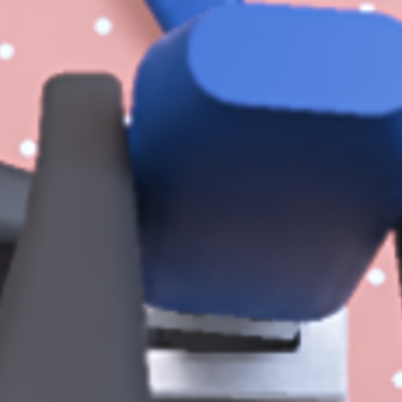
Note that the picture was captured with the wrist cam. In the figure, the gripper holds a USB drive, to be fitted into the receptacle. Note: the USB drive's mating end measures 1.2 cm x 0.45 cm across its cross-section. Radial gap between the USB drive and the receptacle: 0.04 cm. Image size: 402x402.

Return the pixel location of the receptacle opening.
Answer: (221, 323)
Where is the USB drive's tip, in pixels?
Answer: (221, 306)
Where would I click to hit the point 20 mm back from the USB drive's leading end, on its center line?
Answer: (247, 230)
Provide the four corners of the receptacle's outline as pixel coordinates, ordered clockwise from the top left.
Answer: (146, 293), (300, 294), (299, 354), (143, 351)
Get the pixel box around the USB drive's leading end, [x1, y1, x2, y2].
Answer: [145, 273, 297, 340]
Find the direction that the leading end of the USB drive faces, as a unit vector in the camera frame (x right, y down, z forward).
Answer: [0.04, 0.31, 0.95]
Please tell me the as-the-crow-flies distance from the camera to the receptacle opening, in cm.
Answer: 13.9 cm
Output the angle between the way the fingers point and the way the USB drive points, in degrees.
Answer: 64.8
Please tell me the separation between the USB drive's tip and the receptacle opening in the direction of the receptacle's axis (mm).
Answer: 3
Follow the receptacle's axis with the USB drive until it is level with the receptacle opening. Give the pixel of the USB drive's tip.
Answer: (224, 321)
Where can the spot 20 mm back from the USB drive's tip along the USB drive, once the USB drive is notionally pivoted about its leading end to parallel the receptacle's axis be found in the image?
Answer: (201, 199)
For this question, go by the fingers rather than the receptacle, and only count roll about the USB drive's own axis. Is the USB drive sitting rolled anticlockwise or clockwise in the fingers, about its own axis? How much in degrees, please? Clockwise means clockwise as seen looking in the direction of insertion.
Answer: 6.6° clockwise
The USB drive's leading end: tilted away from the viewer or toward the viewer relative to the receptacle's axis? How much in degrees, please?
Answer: 8.3° away
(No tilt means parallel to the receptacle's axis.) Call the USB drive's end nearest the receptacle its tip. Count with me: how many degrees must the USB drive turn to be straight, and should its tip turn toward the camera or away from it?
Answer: 8.3 degrees, toward the camera.
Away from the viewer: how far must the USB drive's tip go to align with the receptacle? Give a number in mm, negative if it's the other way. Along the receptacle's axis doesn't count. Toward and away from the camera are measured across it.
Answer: 0
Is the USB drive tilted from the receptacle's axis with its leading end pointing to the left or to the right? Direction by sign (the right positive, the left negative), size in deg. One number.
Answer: -7.8
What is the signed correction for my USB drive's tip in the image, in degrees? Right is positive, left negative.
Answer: 7.8°
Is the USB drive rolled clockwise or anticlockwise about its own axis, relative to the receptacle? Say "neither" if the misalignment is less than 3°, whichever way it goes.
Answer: neither
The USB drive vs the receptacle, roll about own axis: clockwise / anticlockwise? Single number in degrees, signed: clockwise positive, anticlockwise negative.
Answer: 1.5
